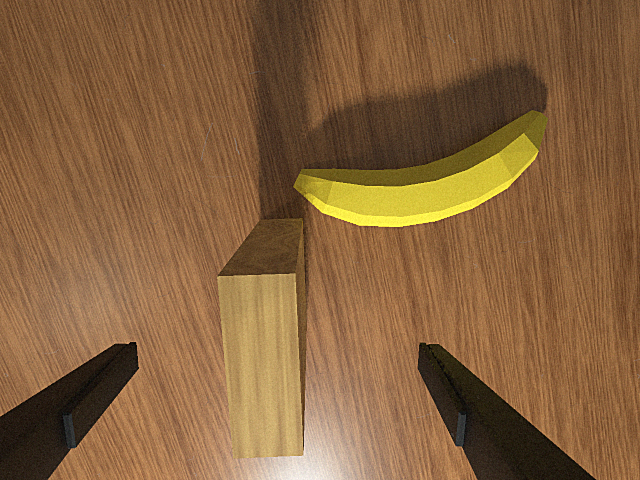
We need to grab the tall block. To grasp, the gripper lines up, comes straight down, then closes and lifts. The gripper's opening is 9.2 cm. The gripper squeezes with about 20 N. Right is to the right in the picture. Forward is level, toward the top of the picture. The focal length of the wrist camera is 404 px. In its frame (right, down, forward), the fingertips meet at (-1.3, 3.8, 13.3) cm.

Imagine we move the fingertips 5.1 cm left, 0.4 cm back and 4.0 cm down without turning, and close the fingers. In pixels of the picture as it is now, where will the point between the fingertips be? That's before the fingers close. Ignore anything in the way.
(165, 319)

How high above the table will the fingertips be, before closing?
6.3 cm

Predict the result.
A finger hits the tall block on the way in.

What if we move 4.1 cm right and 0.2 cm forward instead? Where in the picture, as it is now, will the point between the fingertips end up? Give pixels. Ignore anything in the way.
(404, 348)

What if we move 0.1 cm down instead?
(279, 353)

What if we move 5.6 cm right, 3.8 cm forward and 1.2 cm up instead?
(471, 251)

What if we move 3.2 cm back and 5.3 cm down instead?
(289, 362)
